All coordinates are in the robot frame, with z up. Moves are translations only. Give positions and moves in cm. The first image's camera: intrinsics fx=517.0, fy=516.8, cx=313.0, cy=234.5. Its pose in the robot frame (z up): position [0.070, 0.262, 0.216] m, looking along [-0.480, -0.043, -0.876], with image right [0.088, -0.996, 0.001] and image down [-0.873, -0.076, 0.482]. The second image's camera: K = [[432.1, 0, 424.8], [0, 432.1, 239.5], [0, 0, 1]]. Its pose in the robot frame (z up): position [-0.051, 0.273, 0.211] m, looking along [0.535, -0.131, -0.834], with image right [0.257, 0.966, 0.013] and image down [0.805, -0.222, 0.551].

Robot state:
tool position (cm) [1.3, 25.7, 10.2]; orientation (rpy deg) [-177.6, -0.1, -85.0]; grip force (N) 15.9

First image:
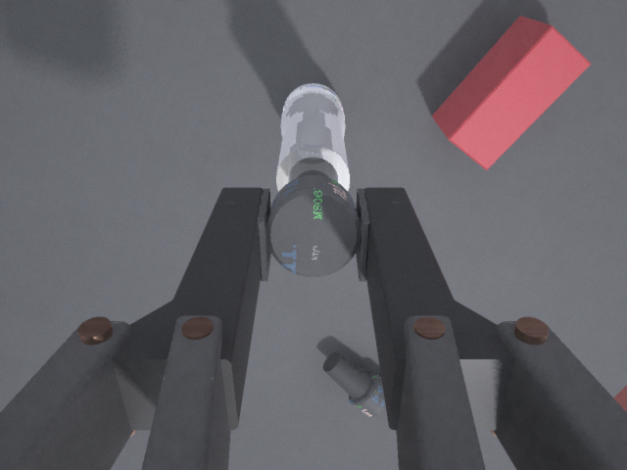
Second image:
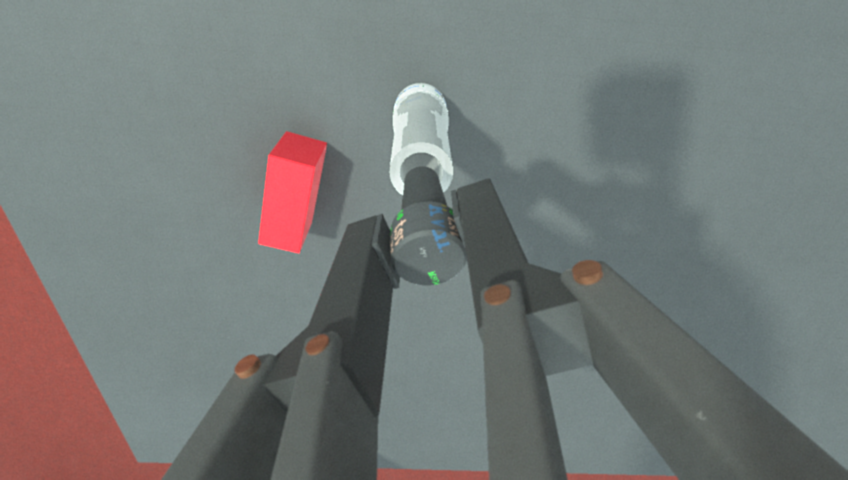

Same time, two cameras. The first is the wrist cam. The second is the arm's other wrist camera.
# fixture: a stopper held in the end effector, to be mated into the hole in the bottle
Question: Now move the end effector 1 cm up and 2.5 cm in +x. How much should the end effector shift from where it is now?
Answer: [2.5, 0.0, 1.0]
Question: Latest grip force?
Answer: 15.9 N
